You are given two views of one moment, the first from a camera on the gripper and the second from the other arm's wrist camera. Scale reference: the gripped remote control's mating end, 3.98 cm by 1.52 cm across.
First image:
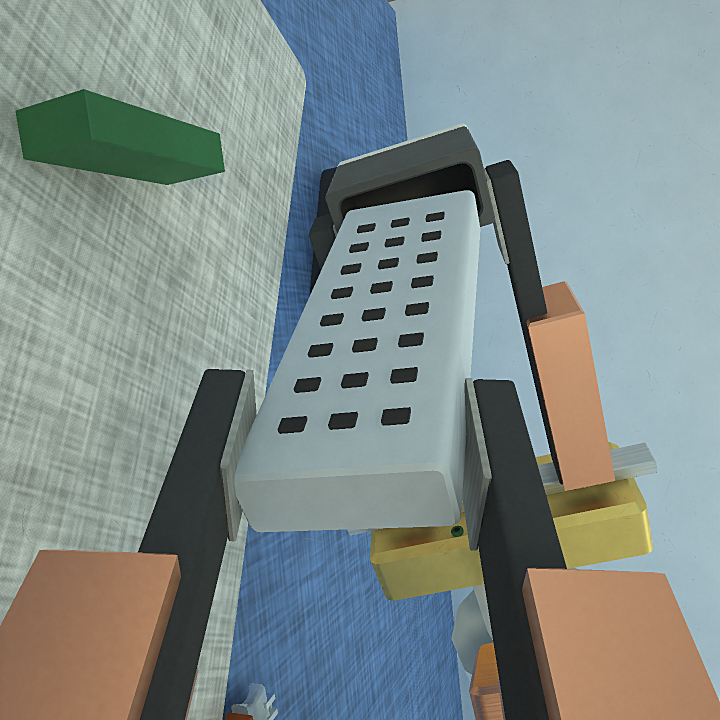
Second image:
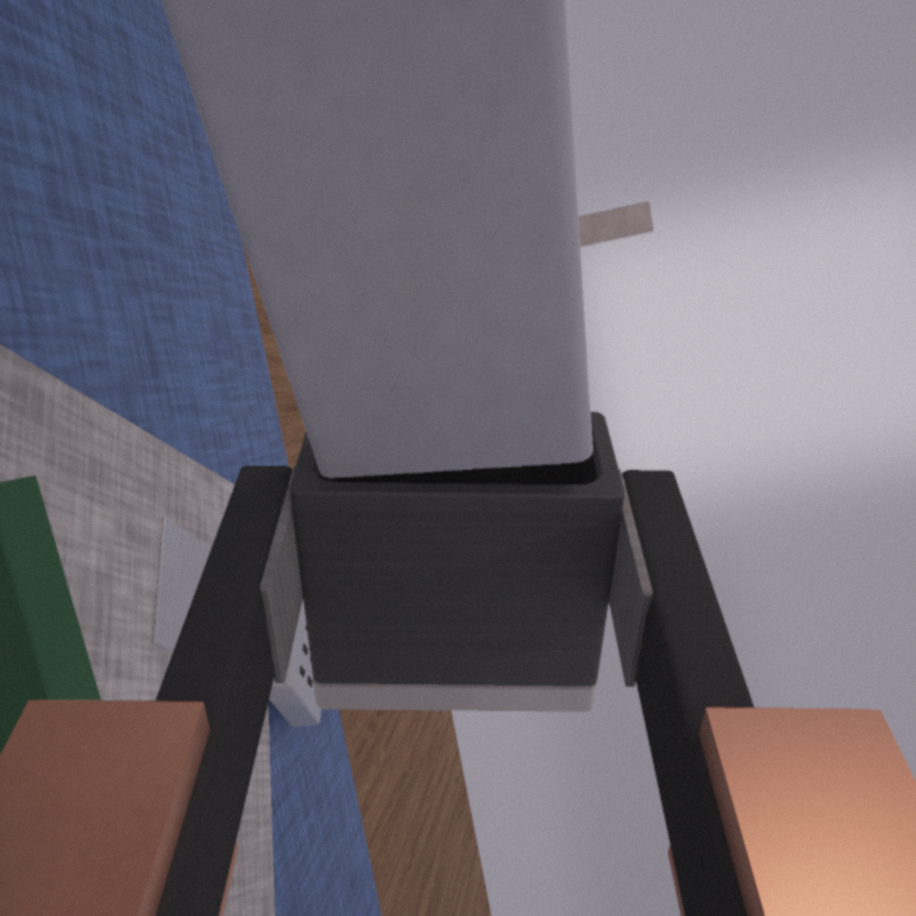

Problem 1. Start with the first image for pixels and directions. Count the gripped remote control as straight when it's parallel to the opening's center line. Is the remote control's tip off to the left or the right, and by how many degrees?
The right, 7.2°
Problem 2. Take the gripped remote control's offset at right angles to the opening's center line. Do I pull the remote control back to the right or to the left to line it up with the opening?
left
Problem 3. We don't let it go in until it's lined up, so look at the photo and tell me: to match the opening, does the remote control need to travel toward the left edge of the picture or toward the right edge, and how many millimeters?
Toward the left edge, 1 mm
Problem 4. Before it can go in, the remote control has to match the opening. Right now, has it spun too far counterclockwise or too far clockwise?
clockwise
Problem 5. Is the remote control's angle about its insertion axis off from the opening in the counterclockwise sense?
No.
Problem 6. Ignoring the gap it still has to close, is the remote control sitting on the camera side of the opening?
No
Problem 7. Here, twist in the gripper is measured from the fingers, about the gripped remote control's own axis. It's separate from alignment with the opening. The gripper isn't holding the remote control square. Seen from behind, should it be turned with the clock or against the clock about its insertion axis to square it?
It should be turned with the clock.
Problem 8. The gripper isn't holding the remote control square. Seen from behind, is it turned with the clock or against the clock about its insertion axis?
It's turned against the clock.
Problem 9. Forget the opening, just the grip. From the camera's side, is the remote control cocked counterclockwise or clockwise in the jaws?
counterclockwise
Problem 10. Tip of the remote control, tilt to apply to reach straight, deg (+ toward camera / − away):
-8.4°
